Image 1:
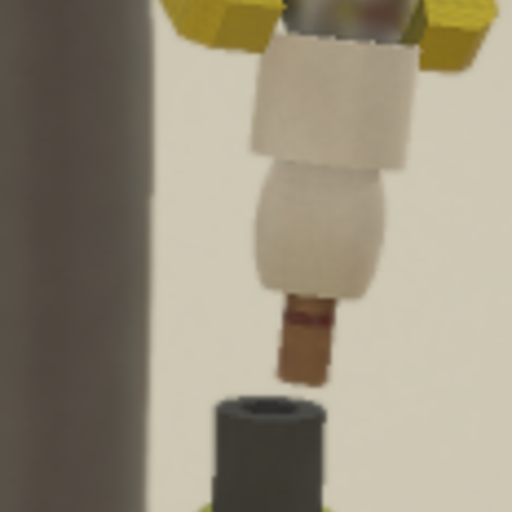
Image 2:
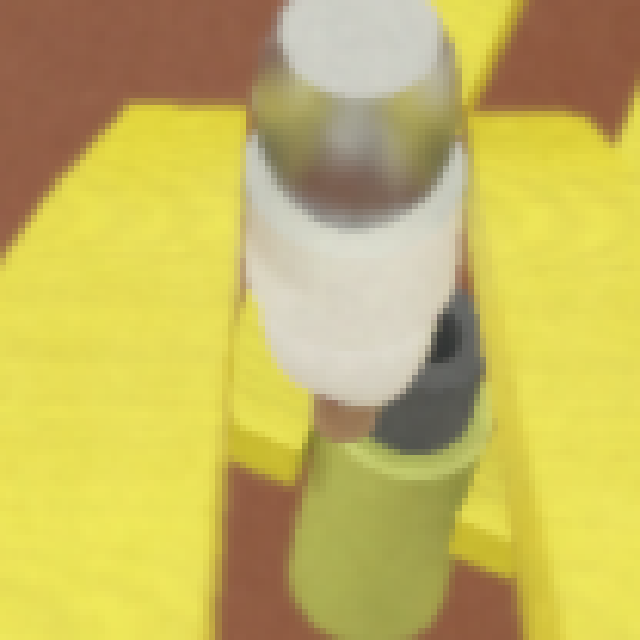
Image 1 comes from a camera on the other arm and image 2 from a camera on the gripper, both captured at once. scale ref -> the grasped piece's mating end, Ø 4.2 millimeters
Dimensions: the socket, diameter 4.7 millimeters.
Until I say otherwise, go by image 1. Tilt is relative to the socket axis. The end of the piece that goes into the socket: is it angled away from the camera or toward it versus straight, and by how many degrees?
Toward the camera, 2.3°

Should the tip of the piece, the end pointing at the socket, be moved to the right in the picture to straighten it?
Yes

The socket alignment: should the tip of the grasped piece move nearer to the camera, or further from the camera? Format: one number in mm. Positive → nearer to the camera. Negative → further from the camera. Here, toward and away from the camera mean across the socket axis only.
+9
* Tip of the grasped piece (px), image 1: (301, 381)
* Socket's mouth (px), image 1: (270, 408)
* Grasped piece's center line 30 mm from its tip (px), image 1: (344, 8)
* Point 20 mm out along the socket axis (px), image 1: (278, 148)
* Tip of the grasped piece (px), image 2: (343, 416)
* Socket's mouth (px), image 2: (427, 333)
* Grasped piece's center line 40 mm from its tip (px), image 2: (360, 34)
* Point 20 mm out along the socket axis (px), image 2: (472, 156)
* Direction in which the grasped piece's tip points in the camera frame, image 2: [0.00, 0.67, 0.74]
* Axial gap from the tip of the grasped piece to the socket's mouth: 0 mm
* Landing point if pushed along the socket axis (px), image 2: (343, 419)
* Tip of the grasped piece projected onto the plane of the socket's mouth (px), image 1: (301, 385)
